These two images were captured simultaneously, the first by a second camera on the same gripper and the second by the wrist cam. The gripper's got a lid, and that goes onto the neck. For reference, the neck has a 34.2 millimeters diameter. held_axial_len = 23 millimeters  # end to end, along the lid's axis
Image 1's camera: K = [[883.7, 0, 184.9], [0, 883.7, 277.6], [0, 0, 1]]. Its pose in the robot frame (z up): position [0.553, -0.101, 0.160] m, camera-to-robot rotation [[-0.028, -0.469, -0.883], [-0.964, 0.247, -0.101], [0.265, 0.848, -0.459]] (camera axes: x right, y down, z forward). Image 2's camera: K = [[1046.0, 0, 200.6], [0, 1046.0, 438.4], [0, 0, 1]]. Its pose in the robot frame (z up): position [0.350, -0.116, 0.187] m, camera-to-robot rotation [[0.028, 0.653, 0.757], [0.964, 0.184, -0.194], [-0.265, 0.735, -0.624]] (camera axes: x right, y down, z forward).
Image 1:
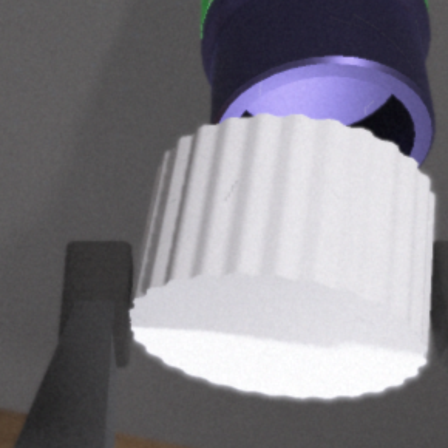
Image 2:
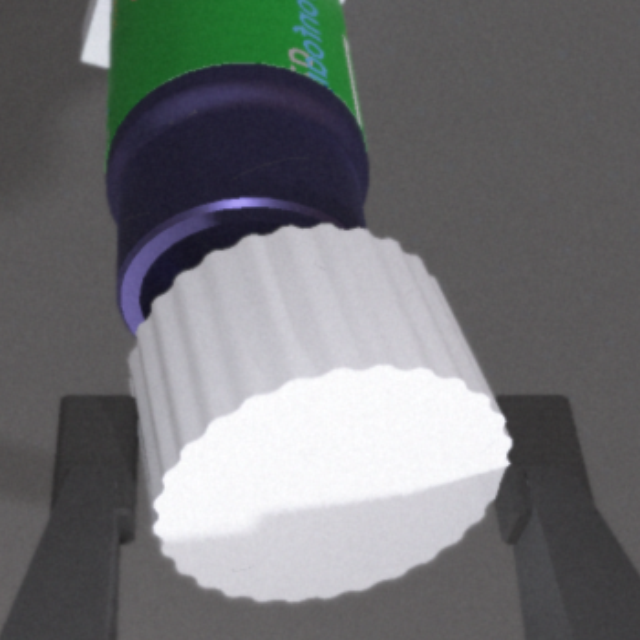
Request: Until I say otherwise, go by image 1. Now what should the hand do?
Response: Swing the lid's rear end 8.8° to the right and 6.4° toward the viewer, pivoting on its leading end. Shift the lid 4.9 mm to the right. Then guide it straight on.
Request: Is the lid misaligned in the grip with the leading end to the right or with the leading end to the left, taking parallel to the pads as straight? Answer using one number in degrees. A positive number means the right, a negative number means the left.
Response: +9.4
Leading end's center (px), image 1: (292, 199)
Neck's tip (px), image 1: (321, 145)
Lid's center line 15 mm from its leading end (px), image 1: (280, 290)
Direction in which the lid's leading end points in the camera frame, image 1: [0.16, -0.88, 0.44]
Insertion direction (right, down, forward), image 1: [0.03, -0.83, 0.56]
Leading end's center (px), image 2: (288, 356)
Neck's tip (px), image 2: (245, 299)
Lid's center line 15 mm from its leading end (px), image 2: (316, 444)
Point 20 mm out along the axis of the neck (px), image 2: (254, 423)
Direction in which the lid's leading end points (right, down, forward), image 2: [-0.16, -0.73, 0.66]
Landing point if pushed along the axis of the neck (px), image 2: (282, 295)
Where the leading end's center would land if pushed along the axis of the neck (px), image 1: (289, 147)
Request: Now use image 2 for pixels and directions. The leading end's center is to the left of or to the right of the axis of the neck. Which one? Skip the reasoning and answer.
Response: Right
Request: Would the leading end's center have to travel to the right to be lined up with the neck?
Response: No
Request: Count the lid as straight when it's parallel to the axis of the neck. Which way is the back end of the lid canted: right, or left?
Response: It's canted right.
